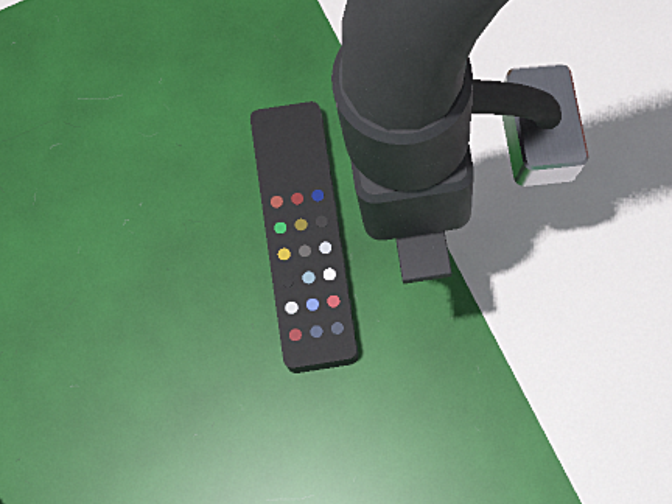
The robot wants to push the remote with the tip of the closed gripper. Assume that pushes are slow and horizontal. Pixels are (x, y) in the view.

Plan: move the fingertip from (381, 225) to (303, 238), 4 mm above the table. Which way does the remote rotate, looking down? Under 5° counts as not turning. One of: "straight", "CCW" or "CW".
straight
